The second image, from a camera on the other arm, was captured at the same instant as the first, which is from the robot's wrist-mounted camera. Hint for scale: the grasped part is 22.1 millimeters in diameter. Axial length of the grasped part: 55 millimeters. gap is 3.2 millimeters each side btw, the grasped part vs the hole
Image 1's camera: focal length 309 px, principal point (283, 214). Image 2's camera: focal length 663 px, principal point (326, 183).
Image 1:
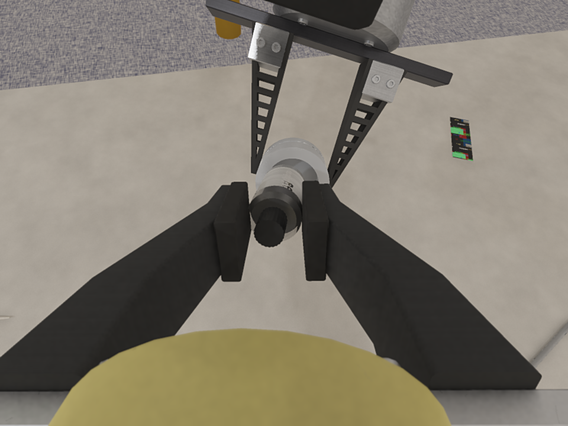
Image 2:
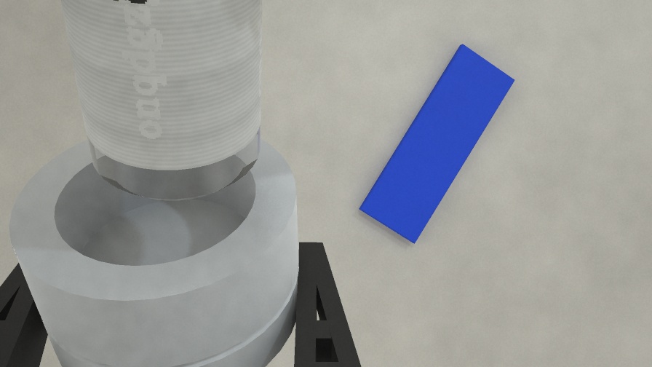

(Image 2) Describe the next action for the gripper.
Tilt the grasped part's tail end 4° left and 2° away from the camera, pivoting on its leading end. Shift the grasped part 4 mm left and 3 mm away from the camera. Then guide it straight in.
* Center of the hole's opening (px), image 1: (292, 183)
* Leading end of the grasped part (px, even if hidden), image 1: (284, 184)
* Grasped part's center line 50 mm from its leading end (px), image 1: (270, 227)
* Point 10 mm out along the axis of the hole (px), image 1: (291, 190)
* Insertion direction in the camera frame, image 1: [0.04, -0.44, 0.90]
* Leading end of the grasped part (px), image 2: (178, 157)
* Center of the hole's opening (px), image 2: (157, 195)
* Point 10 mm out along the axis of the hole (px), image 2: (145, 138)
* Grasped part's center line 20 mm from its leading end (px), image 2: (166, 20)
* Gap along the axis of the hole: 8 mm
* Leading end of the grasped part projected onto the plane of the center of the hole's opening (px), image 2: (186, 202)
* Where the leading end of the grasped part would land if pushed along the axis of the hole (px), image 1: (285, 179)
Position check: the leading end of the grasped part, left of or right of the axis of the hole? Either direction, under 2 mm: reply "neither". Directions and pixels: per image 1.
Left
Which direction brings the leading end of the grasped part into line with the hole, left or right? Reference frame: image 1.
Right
